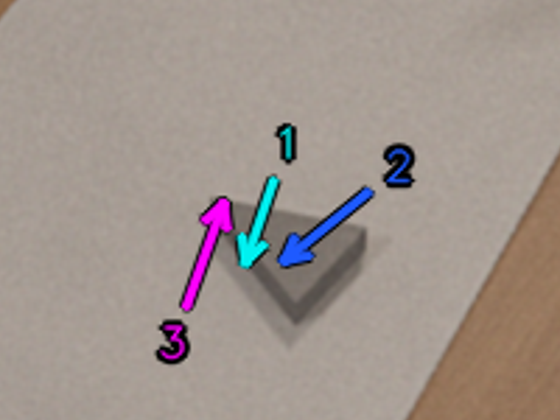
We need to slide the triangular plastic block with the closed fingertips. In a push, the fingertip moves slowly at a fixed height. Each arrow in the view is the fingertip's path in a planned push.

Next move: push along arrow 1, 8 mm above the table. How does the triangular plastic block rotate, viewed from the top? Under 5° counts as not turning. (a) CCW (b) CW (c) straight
a
